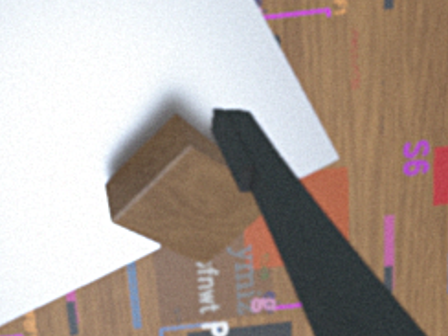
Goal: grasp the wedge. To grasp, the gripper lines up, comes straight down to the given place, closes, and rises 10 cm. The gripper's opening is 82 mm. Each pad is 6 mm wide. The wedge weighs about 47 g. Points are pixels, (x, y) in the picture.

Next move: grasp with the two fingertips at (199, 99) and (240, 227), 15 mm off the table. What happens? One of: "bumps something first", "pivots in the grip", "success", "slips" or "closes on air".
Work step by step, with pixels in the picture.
Way in: clear.
The fingers overlap it by 8 mm from their tips.
They meet a corner or a slope.
That's too steep for friction to hold.
Answer: slips
